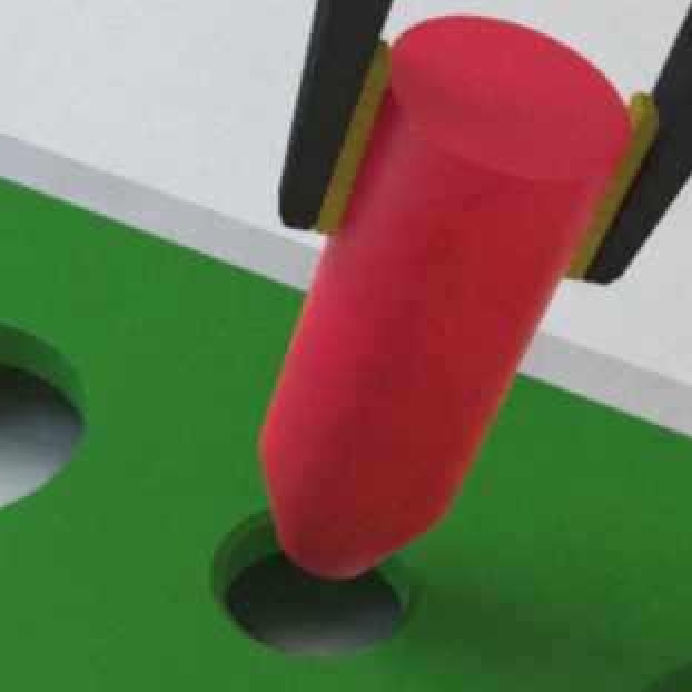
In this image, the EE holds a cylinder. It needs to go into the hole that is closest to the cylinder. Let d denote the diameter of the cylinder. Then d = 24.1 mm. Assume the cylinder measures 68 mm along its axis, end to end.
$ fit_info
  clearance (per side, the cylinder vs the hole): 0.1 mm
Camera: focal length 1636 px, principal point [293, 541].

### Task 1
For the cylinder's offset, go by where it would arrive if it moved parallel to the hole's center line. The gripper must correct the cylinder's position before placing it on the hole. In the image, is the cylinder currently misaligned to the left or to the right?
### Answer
To the right

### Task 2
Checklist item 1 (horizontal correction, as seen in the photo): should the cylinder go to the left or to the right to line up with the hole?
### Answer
Left

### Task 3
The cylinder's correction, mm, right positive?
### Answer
-1.2 mm

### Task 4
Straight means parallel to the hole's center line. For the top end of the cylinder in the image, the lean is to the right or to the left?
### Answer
right

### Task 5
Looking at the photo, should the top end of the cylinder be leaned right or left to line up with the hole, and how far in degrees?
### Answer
Left, 11°

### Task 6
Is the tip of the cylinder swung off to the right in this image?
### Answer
No.

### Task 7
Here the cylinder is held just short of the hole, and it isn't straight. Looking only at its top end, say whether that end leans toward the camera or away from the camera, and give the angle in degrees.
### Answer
Toward the camera, 3°

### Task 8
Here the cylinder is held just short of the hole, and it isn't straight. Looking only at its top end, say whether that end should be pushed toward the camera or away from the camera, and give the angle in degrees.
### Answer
Away from the camera, 3°

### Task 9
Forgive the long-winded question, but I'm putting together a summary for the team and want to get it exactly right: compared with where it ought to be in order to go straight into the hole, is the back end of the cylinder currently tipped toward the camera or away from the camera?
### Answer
Toward
